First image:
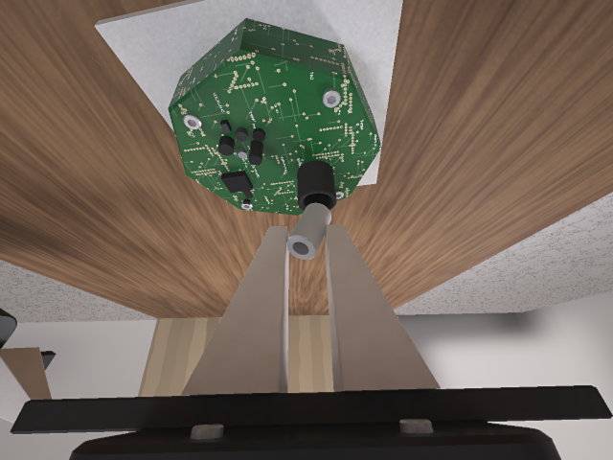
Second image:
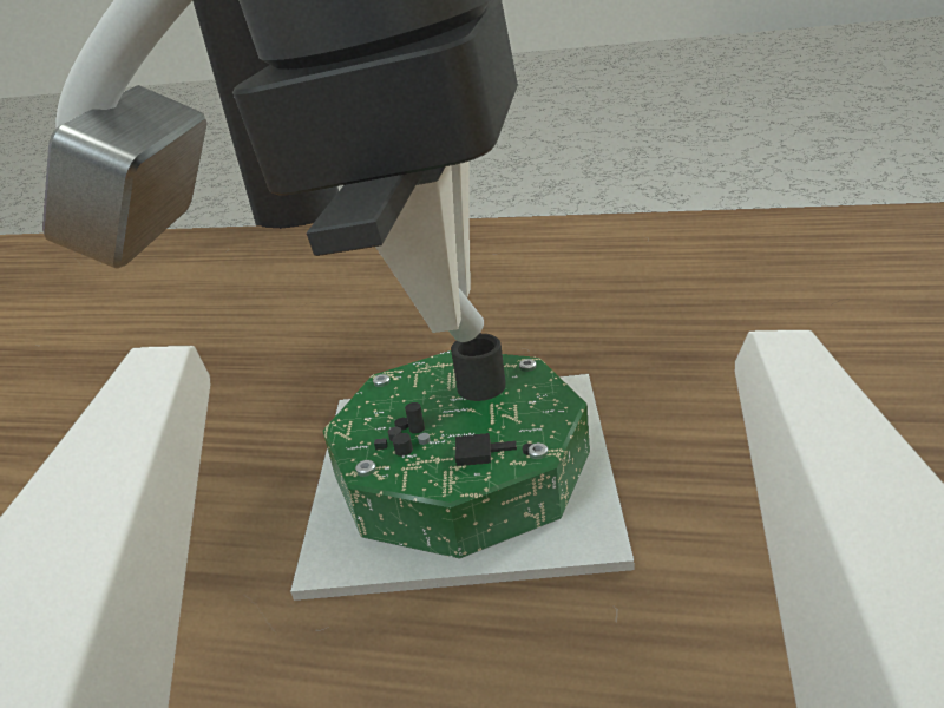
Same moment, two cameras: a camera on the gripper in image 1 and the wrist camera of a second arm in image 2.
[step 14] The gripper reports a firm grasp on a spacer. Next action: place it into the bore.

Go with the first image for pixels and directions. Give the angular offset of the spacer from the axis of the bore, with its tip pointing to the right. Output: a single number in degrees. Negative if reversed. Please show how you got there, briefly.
Tip at [318, 214]
10 mm back along its center line: [309, 230]
If it were straight, that would be at [319, 237]
The difference has a component of 8.9 px to the left
At about 2.7 px/mm, that's 8.9 / 2.7 = 3.3 mm
Its tail end leans asin(3.3 / 10) = 19° that way, so its tip points to the right
So: 19
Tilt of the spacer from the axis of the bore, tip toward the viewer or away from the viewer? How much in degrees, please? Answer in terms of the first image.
away, 22°
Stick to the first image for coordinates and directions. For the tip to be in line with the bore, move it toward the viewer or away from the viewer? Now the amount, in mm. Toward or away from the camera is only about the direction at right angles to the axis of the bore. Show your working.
The first image: tip at [318, 214], bore at [317, 203]
The second image: tip at [468, 327], bore at [475, 345]
Let g be the gap along the axis, d the offset away from the first image's camera, and s the offset to the right in the first image
s ≈ 0.0 mm
In the first image it looks 4.4 mm out along the axis: 0.82 g + 0.58 d = 4.4
In the second image it looks -1.5 mm across the axis (right is positive): 0.99 d + 0.14 s = -1.5
Solving: g = 6.4 mm, d = -1.5 mm
So: away, 1.5 mm
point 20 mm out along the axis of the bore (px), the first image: [320, 247]
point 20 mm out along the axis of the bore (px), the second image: [467, 289]
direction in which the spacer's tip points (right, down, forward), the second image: [0.48, 0.55, 0.68]
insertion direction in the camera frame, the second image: [0.12, 0.85, 0.51]
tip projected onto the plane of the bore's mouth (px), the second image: [470, 345]
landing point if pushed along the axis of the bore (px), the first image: [317, 201]
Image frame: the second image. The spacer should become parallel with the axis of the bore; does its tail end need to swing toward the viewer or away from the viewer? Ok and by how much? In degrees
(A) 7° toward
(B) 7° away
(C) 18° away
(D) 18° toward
C
